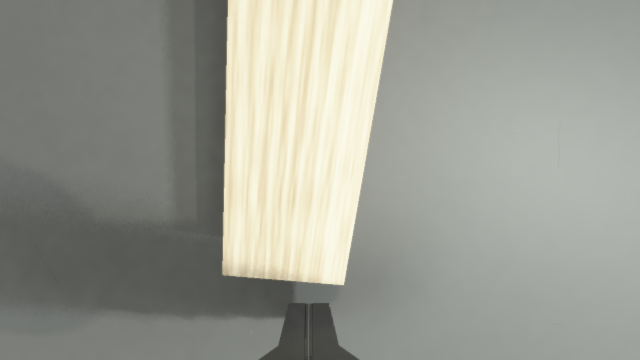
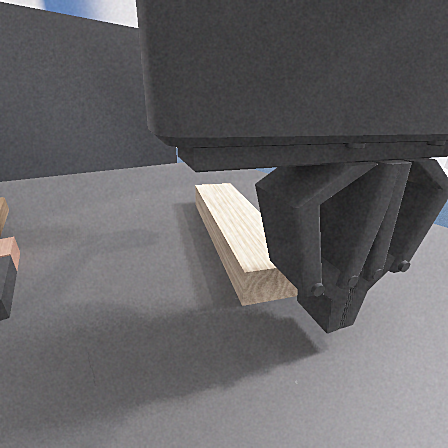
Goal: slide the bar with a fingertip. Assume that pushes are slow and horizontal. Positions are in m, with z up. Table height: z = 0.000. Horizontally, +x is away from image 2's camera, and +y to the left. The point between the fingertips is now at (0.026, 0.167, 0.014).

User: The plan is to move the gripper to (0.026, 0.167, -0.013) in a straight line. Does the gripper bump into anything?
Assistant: Yes.
